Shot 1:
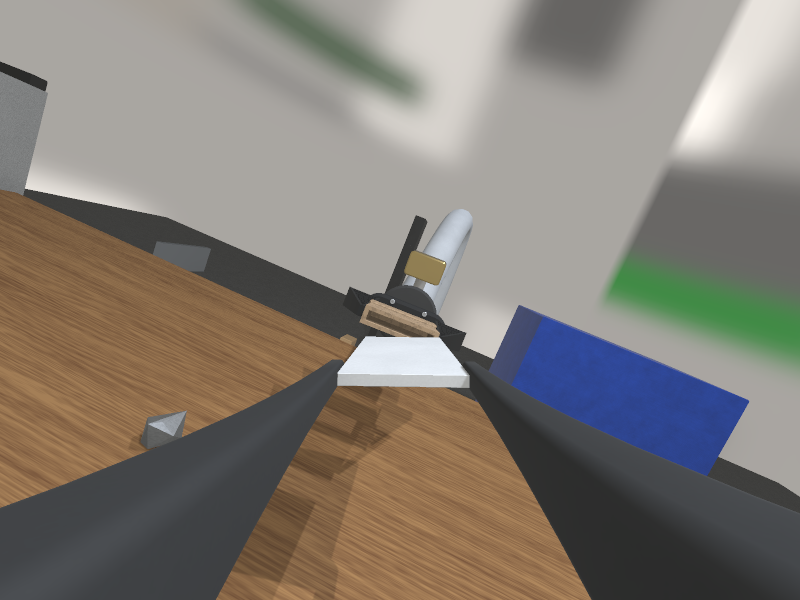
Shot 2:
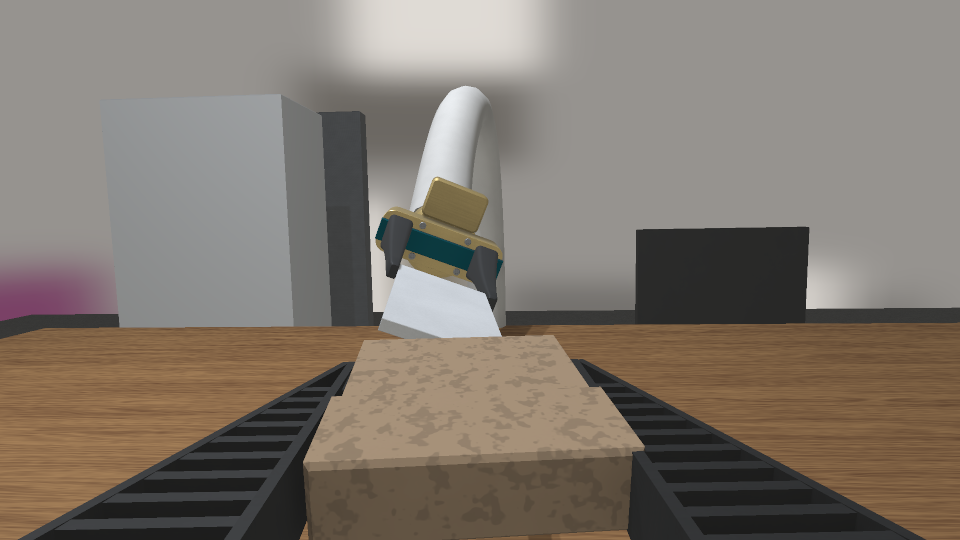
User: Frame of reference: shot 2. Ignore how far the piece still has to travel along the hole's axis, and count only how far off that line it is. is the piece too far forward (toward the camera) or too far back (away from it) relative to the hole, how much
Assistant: too far back, 4 mm
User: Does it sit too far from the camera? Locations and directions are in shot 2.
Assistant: Yes.
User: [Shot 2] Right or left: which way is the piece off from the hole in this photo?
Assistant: It's off to the left.
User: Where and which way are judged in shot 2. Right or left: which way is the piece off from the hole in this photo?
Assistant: It's off to the left.
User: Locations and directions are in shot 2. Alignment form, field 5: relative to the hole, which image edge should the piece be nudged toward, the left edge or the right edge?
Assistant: Right edge
